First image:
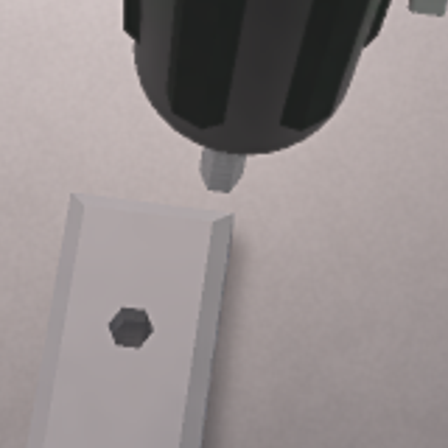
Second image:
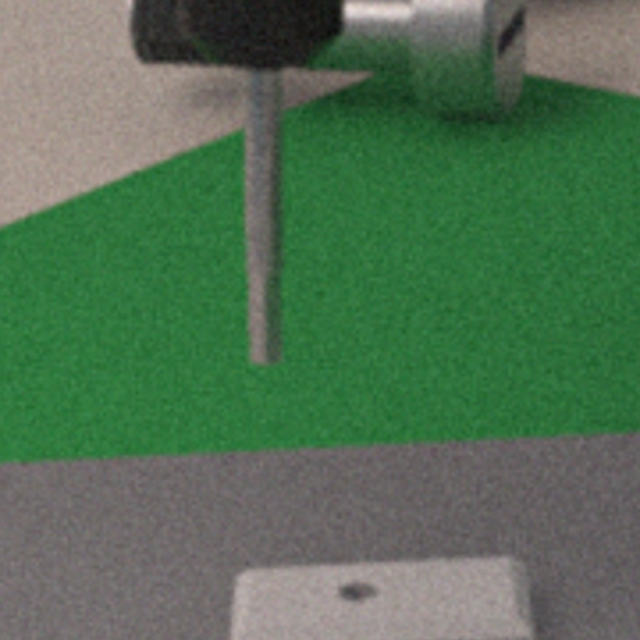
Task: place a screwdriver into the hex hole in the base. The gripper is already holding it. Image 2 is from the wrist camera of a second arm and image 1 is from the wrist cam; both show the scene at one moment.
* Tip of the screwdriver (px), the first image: (220, 174)
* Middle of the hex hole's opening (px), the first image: (130, 327)
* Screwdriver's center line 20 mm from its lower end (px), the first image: (233, 108)
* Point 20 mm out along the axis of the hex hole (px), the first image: (120, 267)
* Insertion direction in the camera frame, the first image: [-0.05, 0.33, 0.94]
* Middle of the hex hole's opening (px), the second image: (358, 591)
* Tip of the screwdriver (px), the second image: (266, 360)
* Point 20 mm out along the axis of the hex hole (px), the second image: (347, 427)
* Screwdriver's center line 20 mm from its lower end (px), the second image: (264, 175)
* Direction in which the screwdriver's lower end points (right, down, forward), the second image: [-0.02, 0.86, 0.51]
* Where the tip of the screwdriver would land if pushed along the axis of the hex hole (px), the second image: (283, 561)
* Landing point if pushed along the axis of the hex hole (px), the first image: (222, 257)

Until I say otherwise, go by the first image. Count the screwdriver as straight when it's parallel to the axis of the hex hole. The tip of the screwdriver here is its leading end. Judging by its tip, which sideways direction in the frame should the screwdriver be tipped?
Right

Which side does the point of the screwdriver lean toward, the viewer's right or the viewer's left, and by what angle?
The viewer's left, 3°

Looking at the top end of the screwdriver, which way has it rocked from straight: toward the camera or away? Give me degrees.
Toward the camera, 5°

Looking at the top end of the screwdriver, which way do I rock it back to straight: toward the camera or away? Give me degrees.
Away from the camera, 5°

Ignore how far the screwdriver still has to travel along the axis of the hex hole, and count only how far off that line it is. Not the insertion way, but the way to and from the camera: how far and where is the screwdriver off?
6.4 mm too far from the camera

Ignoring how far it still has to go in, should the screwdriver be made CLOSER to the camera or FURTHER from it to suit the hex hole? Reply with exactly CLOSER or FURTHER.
CLOSER

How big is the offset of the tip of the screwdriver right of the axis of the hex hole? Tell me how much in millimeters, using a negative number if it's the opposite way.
9.9

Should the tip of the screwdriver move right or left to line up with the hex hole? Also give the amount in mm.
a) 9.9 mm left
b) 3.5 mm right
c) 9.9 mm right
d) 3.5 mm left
a
